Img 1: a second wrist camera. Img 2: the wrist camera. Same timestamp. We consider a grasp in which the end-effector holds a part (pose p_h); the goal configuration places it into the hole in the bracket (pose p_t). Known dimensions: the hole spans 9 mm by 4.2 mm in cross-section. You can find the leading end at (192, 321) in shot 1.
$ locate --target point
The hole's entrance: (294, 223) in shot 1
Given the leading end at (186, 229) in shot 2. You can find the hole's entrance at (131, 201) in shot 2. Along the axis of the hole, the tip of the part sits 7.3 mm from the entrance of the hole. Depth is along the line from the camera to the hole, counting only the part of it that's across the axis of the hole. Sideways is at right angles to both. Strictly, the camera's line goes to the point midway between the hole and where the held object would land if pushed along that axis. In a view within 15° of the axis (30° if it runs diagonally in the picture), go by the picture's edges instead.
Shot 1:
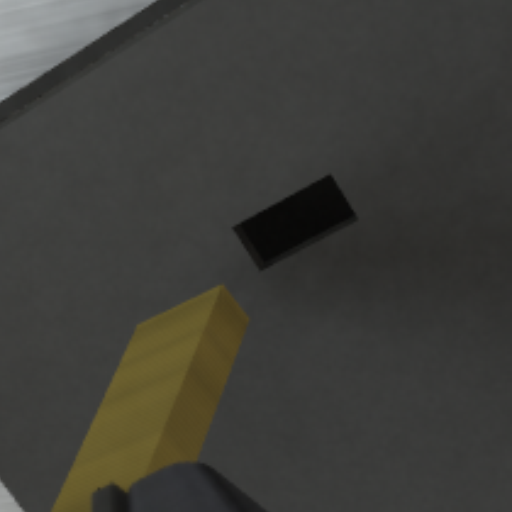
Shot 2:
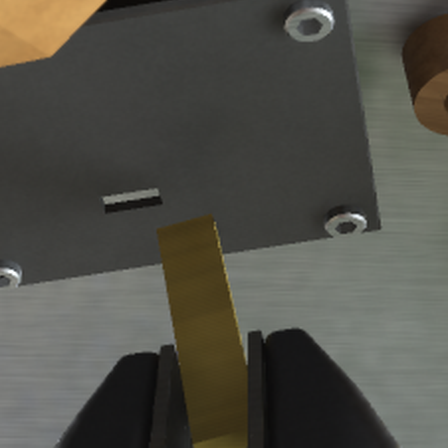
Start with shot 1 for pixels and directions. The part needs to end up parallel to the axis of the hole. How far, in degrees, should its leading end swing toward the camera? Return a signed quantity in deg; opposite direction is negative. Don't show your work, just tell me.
-11
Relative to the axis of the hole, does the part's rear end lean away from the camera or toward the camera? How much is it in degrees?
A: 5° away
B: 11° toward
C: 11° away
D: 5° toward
C
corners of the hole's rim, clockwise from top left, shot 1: (231, 227), (330, 173), (359, 219), (260, 271)
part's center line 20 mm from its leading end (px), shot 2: (208, 341)
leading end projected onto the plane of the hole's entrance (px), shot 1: (212, 283)
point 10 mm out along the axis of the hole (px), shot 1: (271, 275)
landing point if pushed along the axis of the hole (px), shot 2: (184, 187)
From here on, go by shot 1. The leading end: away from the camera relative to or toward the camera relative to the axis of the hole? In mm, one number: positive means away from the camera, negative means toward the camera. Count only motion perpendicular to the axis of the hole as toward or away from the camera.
7.6
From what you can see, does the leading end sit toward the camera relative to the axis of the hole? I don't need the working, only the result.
no
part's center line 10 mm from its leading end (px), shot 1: (158, 404)
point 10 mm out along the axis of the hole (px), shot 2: (131, 258)
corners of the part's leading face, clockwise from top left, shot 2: (156, 228), (211, 213), (216, 229), (161, 245)
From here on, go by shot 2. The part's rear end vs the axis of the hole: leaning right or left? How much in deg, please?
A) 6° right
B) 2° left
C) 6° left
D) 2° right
A
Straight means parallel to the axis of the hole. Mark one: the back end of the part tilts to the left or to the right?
right
